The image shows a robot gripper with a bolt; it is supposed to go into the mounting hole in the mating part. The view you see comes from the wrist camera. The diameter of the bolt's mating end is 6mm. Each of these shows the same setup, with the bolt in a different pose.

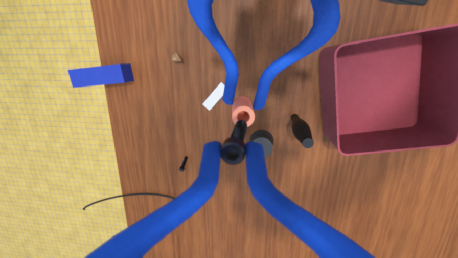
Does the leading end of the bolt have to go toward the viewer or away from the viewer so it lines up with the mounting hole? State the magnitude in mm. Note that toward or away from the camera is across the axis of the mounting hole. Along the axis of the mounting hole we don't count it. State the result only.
0.1 mm toward
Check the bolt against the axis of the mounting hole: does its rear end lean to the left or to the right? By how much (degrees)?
8 degrees left
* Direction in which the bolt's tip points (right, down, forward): [0.16, -0.37, 0.92]

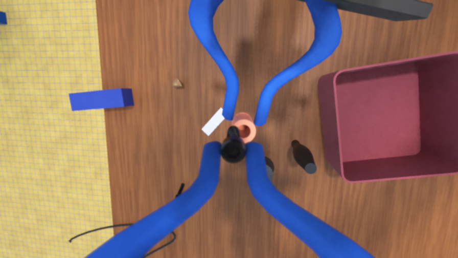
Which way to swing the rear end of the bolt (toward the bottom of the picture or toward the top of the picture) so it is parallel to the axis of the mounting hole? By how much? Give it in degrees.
0 degrees
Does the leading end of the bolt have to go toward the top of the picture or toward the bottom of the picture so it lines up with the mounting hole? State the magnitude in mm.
0.7 mm down
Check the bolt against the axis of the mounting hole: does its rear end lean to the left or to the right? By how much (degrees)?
0 degrees
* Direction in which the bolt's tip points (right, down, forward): [0.02, -0.24, 0.97]

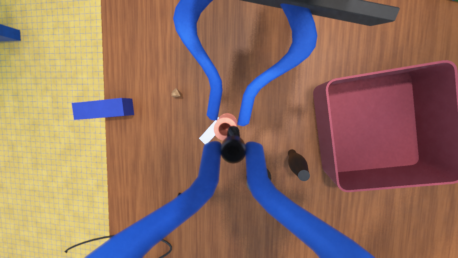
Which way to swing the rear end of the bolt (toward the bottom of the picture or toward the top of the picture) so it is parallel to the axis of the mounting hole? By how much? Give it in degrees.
4 degrees up
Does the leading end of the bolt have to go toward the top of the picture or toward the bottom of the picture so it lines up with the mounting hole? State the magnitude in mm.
0.2 mm down
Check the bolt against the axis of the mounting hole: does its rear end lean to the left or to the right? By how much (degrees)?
1 degree right
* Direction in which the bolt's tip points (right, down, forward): [0.02, -0.24, 0.97]

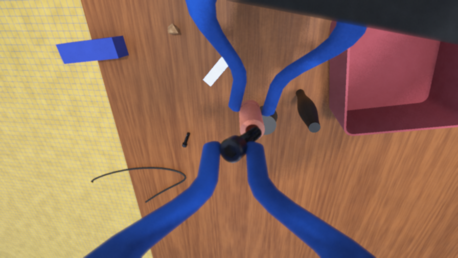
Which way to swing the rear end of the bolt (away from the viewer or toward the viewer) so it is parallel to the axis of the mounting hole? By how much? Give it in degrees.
23 degrees away
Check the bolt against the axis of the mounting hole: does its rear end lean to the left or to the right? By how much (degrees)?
20 degrees left
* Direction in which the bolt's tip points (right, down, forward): [0.41, -0.21, 0.89]

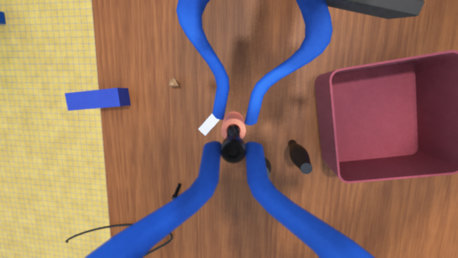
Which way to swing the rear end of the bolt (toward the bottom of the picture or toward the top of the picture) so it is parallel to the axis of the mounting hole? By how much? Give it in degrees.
0 degrees
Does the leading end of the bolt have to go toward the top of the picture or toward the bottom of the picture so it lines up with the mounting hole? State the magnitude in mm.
0.0 mm
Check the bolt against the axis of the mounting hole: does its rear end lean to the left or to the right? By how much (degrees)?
0 degrees
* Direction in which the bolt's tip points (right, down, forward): [0.02, -0.24, 0.97]

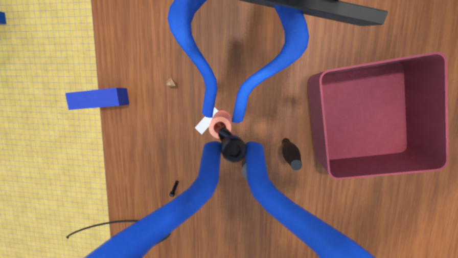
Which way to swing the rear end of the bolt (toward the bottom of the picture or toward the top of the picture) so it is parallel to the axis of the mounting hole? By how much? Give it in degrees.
3 degrees down
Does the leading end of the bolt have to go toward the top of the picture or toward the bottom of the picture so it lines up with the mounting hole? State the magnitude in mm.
0.1 mm down
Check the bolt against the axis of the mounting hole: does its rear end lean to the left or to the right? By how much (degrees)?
10 degrees right
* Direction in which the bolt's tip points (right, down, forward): [-0.16, -0.19, 0.97]

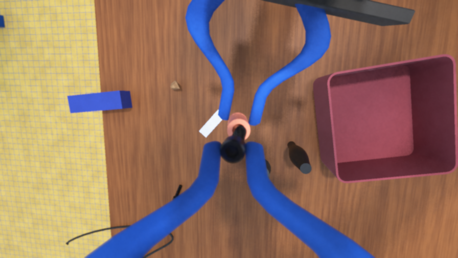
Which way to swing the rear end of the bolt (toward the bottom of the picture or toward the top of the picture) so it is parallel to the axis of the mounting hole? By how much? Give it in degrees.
1 degree up
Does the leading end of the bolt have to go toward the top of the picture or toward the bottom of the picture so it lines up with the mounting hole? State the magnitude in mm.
1.4 mm down
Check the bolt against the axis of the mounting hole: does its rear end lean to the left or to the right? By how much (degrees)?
8 degrees left
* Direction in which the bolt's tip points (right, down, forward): [0.15, -0.24, 0.96]

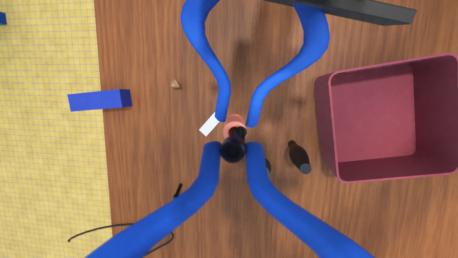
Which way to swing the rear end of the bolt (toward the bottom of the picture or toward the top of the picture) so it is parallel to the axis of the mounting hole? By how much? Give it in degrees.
0 degrees
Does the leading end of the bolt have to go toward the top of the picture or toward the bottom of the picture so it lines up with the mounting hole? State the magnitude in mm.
2.1 mm down
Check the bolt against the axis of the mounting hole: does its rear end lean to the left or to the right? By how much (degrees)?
8 degrees left
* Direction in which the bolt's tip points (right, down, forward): [0.15, -0.23, 0.96]
